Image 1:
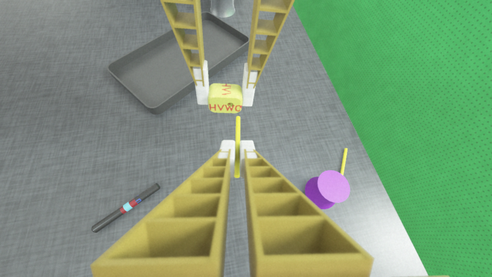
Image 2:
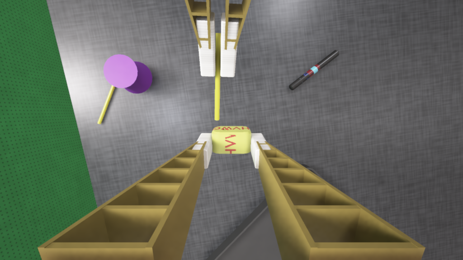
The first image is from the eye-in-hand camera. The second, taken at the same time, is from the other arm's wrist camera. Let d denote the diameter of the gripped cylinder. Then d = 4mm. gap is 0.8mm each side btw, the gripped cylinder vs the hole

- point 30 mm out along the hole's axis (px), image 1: (230, 130)
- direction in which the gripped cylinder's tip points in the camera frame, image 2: [-0.05, 0.92, 0.39]
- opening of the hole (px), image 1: (230, 105)
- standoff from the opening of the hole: 0.006 m
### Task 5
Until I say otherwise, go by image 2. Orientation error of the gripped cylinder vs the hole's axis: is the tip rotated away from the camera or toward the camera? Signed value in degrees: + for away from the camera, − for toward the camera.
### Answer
+9
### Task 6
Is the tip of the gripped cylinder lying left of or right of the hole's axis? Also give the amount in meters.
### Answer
left, 0.007 m
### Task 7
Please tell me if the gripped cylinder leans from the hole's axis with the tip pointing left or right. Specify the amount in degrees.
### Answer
left, 2°
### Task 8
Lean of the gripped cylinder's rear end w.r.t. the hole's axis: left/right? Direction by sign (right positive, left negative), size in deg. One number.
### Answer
+2
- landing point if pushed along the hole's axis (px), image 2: (217, 126)
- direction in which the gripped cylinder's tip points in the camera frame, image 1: [-0.02, -0.72, 0.70]
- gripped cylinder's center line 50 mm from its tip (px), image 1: (237, 158)
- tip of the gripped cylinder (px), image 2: (217, 119)
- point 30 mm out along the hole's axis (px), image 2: (225, 92)
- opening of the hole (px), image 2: (225, 129)
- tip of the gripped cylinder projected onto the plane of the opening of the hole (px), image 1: (237, 113)
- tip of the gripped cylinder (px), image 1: (238, 117)
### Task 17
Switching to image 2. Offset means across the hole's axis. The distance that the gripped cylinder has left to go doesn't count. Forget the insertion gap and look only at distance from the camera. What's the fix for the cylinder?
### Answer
Move it toward the camera.
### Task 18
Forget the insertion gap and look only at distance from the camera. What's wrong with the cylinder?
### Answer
Too far from the camera.
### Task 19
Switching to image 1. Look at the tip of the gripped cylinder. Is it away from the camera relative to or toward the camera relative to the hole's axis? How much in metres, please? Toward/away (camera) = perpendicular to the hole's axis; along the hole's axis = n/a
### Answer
away, 0.011 m
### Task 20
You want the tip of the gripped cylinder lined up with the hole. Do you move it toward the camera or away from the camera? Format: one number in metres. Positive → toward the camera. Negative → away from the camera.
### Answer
+0.011
